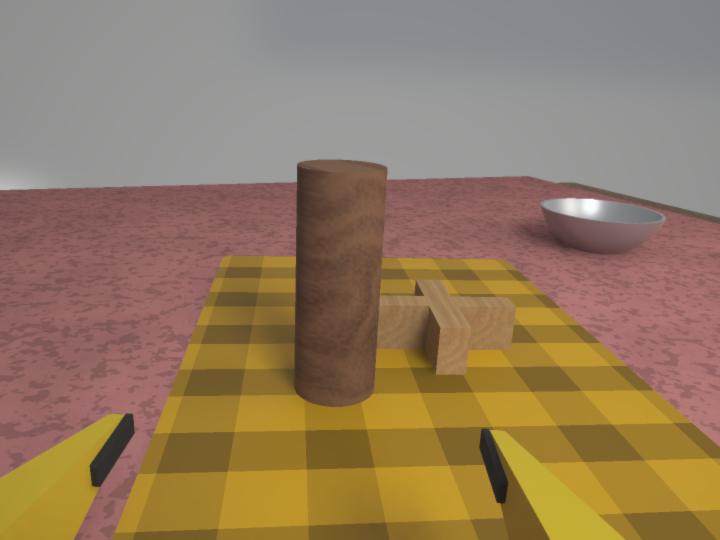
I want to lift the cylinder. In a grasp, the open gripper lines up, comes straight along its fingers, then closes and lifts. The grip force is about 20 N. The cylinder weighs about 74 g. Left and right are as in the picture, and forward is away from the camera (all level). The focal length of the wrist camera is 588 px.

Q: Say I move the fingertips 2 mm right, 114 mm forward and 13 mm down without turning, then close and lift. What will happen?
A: It's held firmly, and lifts cleanly.

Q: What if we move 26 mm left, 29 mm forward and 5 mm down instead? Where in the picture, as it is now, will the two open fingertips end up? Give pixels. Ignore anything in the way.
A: [84, 381] and [376, 393]

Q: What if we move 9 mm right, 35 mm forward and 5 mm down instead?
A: [202, 376] and [483, 389]

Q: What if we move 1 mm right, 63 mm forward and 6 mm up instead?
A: [198, 311] and [449, 322]
